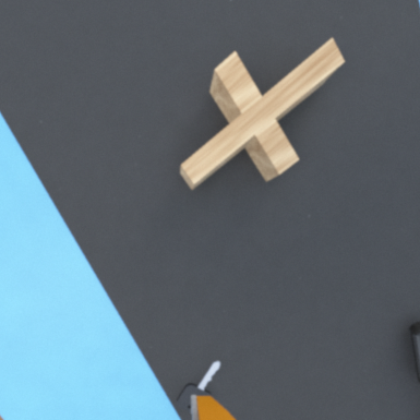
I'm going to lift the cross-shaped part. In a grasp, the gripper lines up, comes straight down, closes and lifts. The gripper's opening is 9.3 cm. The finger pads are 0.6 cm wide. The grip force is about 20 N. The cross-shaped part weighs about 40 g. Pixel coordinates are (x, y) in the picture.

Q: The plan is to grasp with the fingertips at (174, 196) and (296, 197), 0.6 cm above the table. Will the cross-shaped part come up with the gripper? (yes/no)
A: no
